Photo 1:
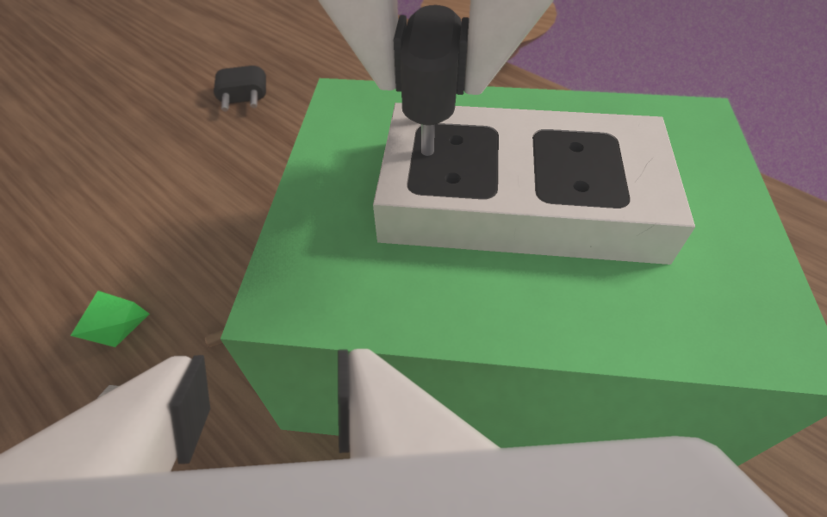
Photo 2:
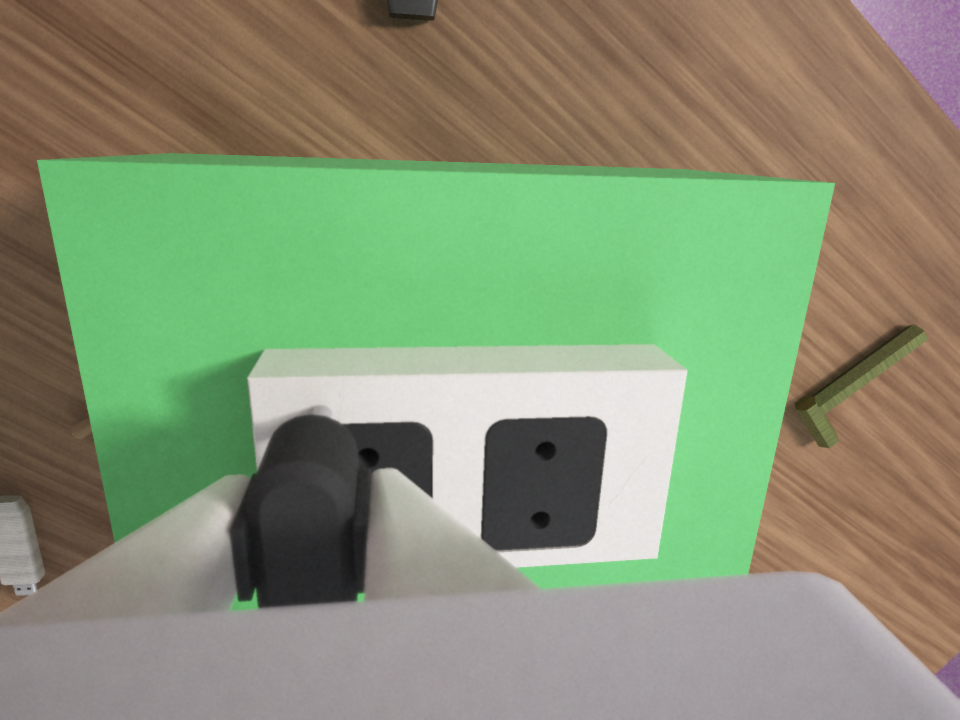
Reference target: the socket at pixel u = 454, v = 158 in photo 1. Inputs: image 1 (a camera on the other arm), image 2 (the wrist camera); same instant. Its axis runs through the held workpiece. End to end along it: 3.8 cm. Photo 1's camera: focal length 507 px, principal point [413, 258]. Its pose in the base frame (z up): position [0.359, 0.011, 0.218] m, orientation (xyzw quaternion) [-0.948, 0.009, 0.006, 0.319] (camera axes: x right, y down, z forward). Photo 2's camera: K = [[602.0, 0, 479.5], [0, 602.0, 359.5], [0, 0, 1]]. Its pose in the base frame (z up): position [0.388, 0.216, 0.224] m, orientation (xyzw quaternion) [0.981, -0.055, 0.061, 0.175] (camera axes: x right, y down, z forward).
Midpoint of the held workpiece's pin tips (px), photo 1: [429, 134]
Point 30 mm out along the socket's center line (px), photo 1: [459, 79]
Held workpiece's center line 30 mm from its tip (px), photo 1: [431, 55]
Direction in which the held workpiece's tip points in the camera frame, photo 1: [0.01, 0.61, 0.79]
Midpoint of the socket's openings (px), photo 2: [369, 494]
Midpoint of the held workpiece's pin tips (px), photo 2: [324, 452]
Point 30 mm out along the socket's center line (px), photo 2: [363, 583]
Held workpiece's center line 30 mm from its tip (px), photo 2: [308, 534]
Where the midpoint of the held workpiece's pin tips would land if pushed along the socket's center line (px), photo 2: [324, 452]
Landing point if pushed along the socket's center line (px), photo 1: [429, 135]
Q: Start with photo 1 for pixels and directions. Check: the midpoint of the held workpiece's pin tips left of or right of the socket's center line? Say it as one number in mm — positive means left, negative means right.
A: 8.8
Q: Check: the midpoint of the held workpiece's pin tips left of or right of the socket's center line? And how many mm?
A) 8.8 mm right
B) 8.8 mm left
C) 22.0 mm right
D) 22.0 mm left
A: B
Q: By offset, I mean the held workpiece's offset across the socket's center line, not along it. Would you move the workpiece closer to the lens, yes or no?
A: Yes
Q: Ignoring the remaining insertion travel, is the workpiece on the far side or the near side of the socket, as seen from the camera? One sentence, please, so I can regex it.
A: It is on the far side.
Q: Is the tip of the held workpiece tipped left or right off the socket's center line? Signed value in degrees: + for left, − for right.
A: 0.5
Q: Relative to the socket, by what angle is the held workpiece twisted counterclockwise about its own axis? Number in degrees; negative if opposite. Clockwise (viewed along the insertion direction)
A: 0.0
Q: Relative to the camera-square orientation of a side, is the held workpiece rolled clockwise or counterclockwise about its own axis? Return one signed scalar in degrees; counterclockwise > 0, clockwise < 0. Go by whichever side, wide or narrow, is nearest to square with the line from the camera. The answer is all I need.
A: -4.3
